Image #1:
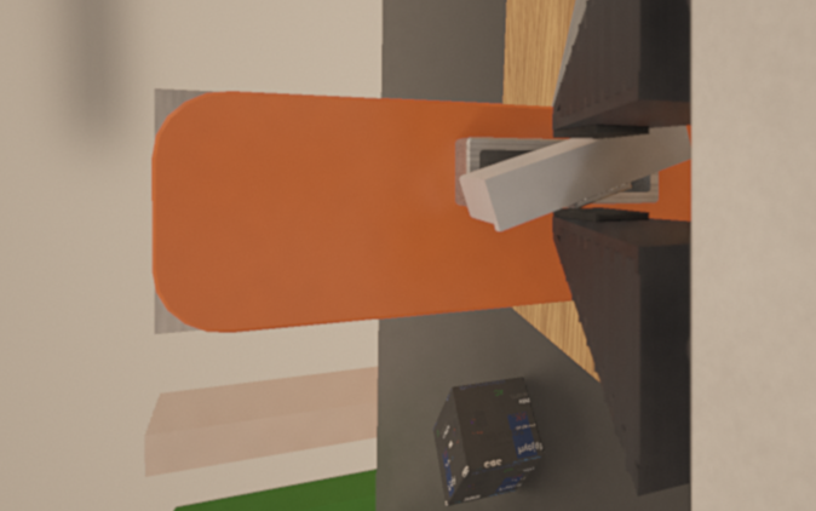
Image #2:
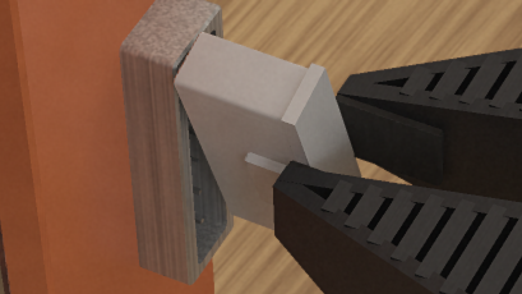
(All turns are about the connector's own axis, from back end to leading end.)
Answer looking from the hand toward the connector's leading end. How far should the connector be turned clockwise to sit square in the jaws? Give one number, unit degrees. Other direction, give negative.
+18
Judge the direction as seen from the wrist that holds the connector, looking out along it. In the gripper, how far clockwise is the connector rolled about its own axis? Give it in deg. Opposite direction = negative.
-18
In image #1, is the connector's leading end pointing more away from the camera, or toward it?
away
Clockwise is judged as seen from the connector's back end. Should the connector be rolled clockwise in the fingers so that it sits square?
yes
